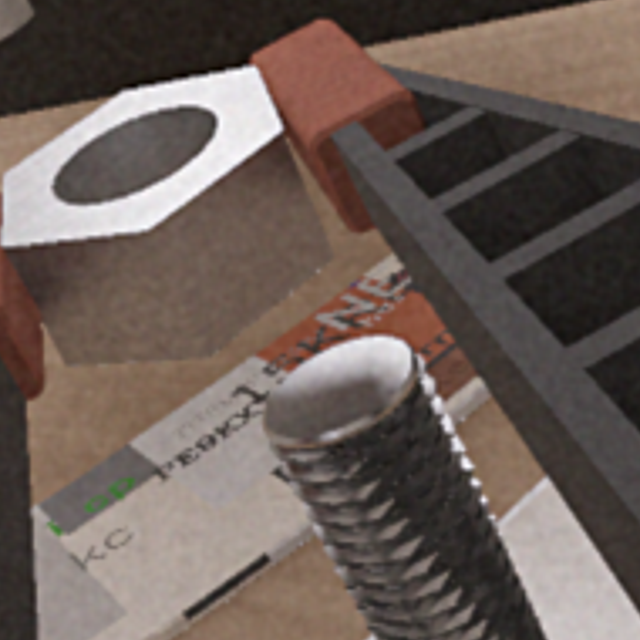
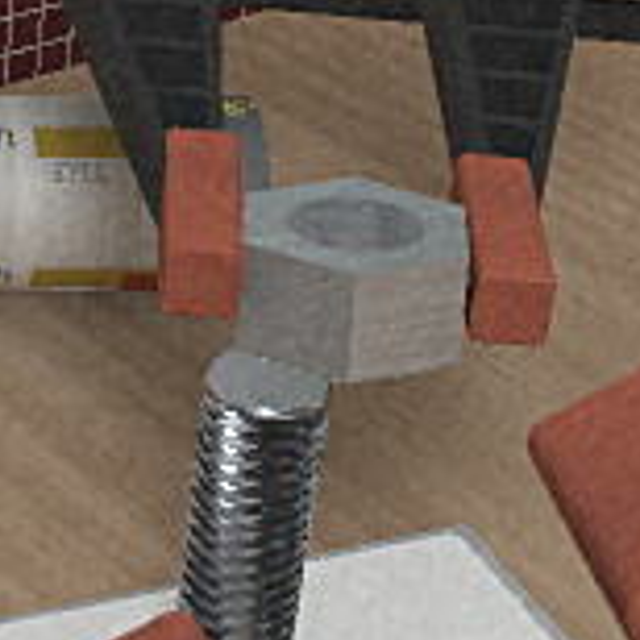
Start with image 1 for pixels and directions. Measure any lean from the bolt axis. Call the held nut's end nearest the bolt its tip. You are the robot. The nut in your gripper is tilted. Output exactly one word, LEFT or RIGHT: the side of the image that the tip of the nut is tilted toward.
LEFT
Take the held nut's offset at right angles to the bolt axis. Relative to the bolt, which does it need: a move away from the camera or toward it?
toward
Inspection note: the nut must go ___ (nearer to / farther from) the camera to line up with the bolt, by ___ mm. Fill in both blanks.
Nearer to, 8.7 mm
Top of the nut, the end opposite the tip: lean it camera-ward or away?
Away
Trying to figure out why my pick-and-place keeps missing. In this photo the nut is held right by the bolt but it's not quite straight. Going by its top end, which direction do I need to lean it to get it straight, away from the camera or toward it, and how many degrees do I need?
Away from the camera, 6.7°
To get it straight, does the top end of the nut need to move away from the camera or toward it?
Away
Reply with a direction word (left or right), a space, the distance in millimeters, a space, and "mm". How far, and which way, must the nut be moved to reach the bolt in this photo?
right 7.0 mm
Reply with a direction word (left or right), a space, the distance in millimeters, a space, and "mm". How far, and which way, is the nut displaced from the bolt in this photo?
left 7.0 mm
